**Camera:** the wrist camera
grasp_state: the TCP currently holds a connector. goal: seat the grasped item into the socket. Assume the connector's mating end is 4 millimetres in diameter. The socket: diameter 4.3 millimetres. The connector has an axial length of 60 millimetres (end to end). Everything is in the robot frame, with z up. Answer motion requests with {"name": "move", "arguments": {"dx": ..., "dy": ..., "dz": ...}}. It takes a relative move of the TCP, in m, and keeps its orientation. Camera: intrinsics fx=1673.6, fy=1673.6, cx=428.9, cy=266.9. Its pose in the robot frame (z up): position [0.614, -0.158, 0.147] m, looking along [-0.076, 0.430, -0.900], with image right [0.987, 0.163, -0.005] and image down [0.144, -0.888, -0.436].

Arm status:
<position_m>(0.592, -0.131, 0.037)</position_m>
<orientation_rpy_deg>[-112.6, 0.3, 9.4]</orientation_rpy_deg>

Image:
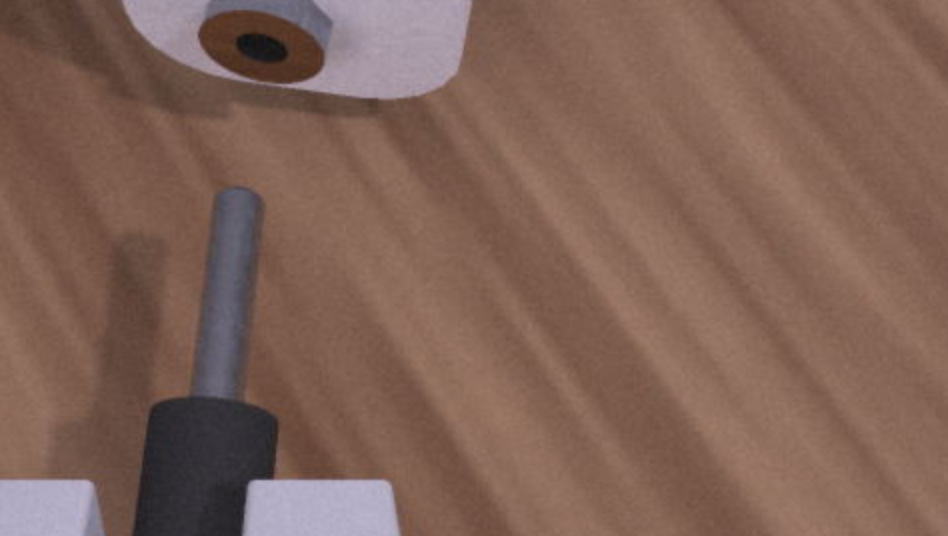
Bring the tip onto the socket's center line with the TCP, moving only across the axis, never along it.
{"name": "move", "arguments": {"dx": -0.001, "dy": 0.000, "dz": 0.000}}

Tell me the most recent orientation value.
[-112.6, 0.3, 9.4]
